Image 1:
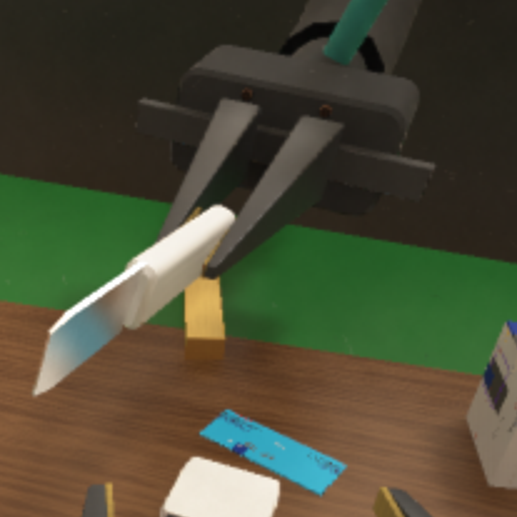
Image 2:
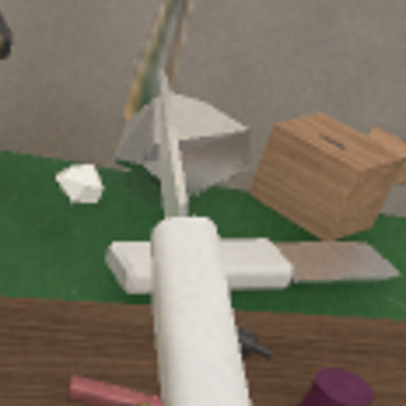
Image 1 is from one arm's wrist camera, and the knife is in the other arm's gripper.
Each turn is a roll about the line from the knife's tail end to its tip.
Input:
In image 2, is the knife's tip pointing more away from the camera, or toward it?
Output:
Away

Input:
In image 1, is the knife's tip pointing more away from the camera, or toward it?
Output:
Toward

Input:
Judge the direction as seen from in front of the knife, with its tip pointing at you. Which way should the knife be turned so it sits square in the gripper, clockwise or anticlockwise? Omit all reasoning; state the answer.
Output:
Anticlockwise

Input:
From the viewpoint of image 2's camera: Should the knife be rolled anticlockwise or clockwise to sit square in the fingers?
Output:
Clockwise
